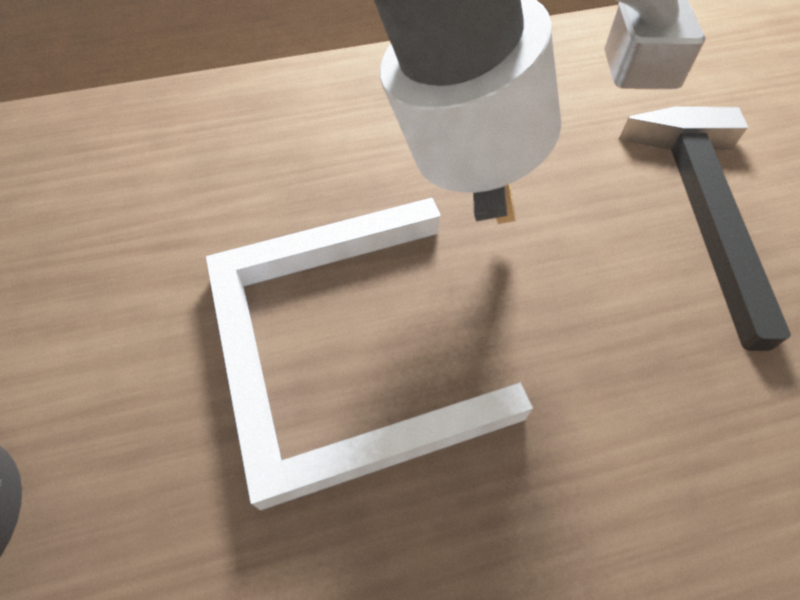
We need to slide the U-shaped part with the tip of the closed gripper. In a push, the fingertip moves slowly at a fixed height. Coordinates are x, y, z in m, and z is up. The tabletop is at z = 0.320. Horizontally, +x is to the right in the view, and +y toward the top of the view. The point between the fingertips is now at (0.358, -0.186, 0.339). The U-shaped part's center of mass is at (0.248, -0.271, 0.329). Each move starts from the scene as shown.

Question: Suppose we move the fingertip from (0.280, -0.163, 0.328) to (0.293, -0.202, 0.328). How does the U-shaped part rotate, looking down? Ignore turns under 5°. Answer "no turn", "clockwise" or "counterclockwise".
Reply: clockwise

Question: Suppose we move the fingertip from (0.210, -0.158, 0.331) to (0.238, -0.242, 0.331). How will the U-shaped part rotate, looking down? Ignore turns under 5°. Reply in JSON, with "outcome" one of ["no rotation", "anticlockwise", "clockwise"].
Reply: {"outcome": "no rotation"}

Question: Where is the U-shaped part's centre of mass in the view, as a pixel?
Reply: (325, 343)
